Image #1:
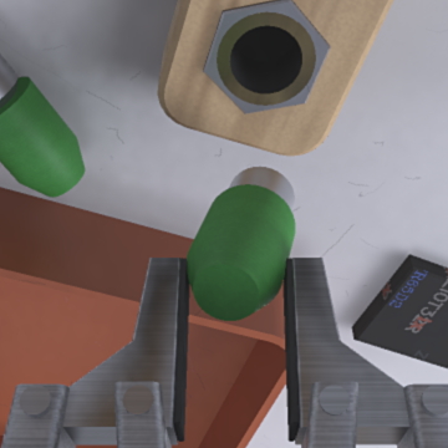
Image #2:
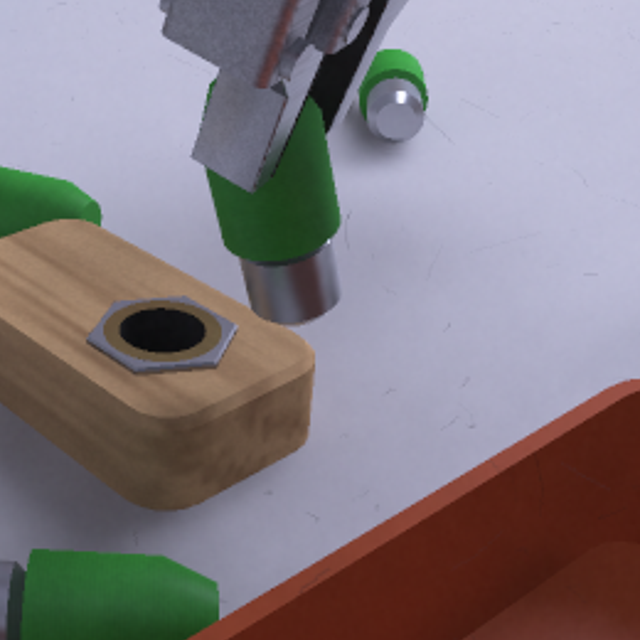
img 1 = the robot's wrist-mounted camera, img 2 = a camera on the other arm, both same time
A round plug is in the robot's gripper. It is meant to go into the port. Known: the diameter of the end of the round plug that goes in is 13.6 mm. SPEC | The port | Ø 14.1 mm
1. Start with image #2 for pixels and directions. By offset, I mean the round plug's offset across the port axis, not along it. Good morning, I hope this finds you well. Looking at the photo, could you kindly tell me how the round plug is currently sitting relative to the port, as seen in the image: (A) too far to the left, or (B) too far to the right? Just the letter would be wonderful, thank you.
B
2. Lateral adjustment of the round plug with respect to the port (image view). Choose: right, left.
Left
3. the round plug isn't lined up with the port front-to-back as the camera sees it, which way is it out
forward, toward the camera
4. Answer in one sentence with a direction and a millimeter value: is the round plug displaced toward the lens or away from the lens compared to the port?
It is displaced 10 mm toward the lens.
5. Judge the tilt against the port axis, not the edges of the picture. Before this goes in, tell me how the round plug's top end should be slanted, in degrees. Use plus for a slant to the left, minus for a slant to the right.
-14°
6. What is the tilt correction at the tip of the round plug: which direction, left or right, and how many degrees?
Left, 14°
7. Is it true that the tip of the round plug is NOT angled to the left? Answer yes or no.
yes
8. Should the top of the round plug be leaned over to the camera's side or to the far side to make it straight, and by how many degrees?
To the far side, 6 degrees.
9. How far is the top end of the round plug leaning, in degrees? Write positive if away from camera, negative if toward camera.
-6°
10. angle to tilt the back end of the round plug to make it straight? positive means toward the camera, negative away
-6°
